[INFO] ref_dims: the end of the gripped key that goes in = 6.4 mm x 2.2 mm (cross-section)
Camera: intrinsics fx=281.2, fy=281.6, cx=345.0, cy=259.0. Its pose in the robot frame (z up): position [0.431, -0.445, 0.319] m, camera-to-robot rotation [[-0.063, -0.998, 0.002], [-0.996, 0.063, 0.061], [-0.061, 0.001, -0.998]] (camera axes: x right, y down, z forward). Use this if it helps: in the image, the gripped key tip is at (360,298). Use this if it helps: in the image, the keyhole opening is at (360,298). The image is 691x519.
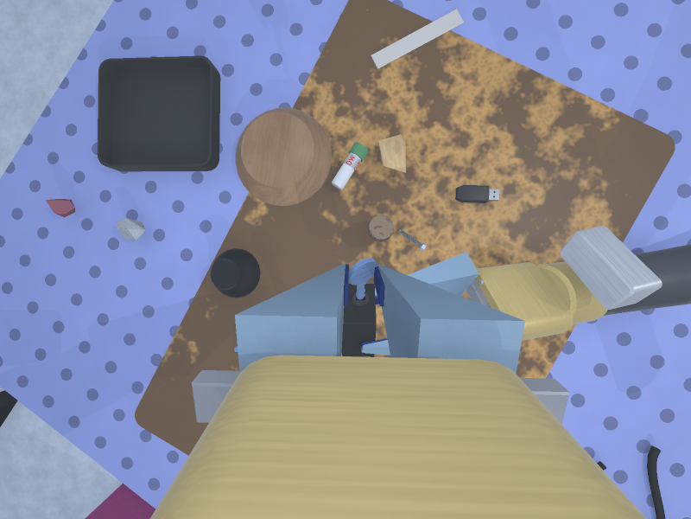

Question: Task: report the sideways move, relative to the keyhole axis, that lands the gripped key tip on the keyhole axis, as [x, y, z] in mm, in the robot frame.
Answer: [1.8, 0.0, -1.4]
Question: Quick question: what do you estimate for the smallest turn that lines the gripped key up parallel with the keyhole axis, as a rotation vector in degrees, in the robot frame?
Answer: [-3, 0, 2]
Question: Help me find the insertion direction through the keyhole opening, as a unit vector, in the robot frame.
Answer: [-0.62, 0.03, -0.79]
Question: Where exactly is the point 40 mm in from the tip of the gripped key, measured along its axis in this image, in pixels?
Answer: (363,264)
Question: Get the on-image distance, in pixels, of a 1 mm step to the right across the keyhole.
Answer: 1.3
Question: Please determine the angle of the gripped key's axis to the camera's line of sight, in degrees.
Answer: 31 degrees
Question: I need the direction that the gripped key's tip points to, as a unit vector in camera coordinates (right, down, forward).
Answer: [0.00, 0.62, 0.78]
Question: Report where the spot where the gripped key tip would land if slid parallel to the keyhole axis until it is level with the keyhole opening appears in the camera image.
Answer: (360,301)
